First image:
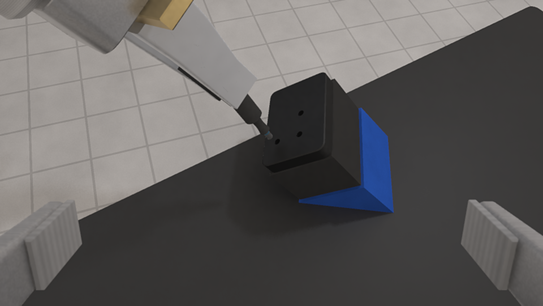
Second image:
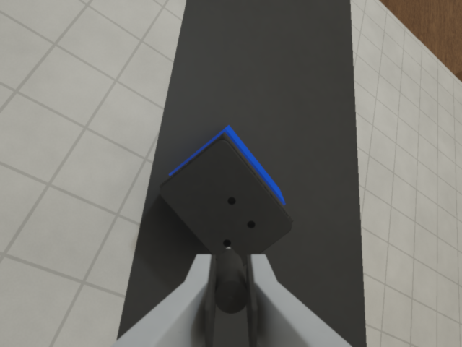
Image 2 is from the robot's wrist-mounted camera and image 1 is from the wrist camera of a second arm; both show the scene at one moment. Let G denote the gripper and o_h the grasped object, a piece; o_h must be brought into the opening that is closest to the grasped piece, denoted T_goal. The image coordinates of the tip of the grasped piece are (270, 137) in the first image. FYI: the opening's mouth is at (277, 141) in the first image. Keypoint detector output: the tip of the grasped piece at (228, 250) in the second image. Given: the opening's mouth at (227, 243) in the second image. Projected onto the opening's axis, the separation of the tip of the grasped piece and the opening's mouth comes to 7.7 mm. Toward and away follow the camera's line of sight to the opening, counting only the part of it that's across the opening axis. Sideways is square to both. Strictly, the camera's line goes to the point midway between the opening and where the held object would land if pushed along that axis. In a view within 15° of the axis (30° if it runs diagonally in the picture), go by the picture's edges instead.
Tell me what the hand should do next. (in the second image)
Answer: Swing the piece's rear end 6.8° away from the camera, pivoting on its leading end. Shift the piece 1.1 mm left and 1.0 mm toward the camera. Then push it straight in.
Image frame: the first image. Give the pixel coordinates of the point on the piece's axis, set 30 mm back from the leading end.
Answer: (245, 106)
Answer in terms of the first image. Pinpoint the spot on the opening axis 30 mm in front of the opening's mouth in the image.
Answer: (249, 116)
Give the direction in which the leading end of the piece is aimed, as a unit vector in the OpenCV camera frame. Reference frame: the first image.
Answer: [0.49, 0.58, 0.65]
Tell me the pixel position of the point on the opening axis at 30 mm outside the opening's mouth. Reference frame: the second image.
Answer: (226, 268)
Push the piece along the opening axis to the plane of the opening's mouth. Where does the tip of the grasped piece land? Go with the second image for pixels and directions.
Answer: (228, 245)
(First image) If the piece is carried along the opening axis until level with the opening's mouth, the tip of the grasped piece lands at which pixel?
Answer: (277, 143)
